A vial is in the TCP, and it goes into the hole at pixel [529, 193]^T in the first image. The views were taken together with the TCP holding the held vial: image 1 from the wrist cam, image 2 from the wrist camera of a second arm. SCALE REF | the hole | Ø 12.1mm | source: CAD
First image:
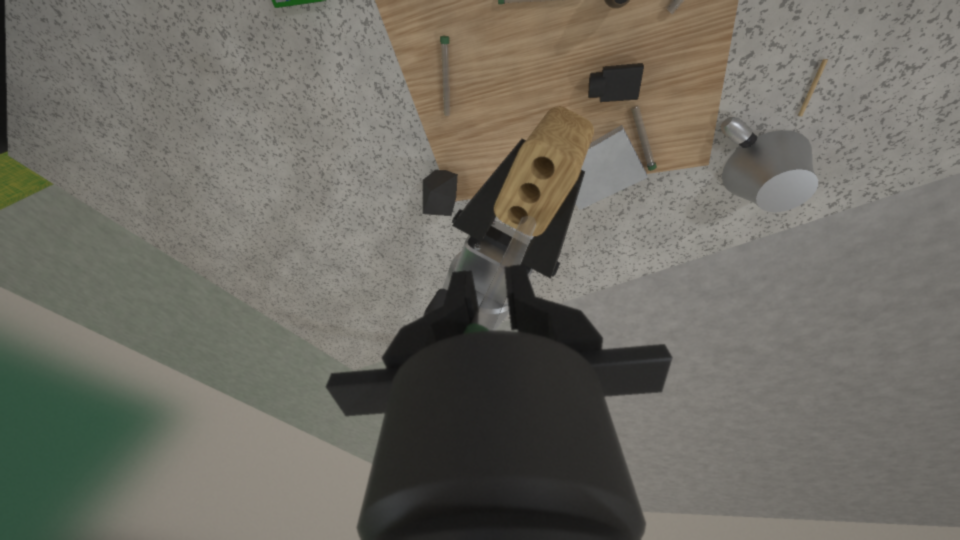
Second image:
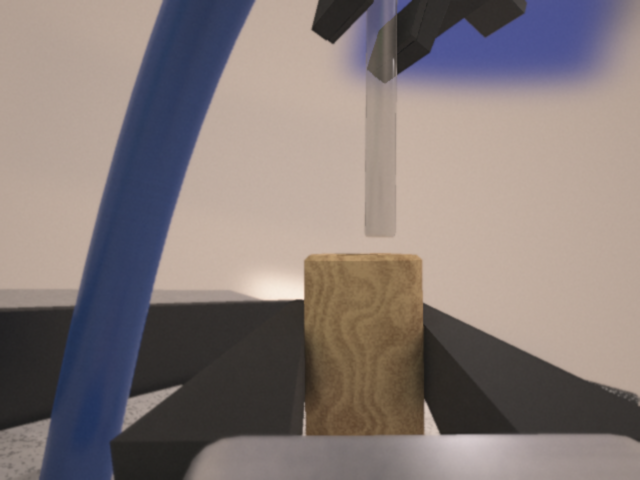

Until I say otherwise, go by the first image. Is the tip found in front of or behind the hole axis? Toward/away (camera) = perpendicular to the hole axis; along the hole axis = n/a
Behind
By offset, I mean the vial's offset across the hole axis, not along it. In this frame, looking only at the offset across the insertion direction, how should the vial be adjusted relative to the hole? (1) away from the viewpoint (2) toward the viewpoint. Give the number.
2
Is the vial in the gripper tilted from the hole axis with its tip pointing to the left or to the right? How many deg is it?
1° left
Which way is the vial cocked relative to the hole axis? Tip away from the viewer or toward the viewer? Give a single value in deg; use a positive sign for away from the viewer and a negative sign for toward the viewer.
1
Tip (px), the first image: (528, 222)
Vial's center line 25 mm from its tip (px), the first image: (517, 248)
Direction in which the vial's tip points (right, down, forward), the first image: [0.33, -0.62, 0.71]
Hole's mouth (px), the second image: (351, 254)
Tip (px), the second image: (379, 236)
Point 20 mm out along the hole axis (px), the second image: (350, 192)
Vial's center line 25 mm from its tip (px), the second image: (380, 150)
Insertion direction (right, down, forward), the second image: [0.01, 1.00, -0.01]
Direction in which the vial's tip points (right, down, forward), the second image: [-0.01, 1.00, -0.03]
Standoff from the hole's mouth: 5.1 mm
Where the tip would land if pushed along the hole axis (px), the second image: (380, 254)
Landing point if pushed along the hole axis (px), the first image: (531, 217)
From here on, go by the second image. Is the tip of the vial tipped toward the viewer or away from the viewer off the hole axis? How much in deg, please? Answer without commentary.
1° toward
